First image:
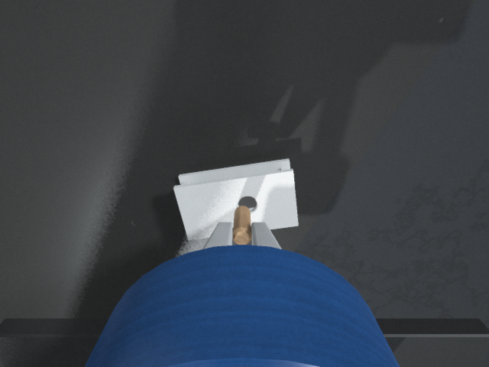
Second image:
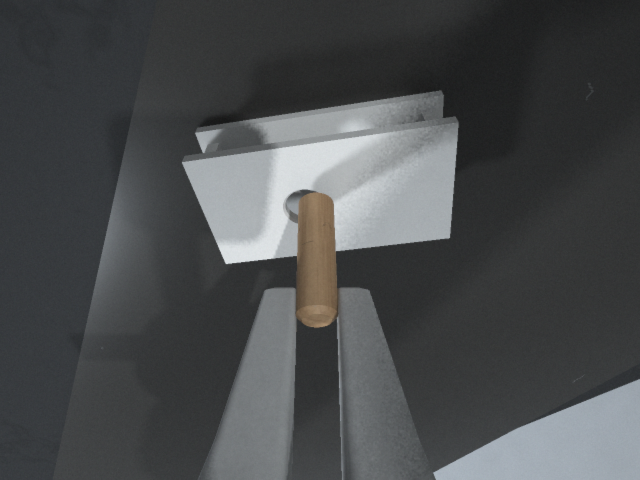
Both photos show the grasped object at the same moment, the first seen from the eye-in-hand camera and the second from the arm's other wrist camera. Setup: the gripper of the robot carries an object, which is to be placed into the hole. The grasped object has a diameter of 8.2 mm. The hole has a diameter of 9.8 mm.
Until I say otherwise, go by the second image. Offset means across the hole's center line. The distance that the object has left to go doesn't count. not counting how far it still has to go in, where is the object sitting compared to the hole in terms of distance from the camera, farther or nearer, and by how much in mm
nearer, 3.4 mm

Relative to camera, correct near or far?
Far

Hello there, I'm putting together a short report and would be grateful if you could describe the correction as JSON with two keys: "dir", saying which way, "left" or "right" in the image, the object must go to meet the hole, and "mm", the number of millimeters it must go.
{"dir": "left", "mm": 2.5}

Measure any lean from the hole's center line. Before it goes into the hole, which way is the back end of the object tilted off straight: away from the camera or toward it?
The back end is tilted 11.3° away from the camera.

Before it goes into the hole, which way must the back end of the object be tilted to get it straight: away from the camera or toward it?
The back end must be tilted 11.3° toward the camera.
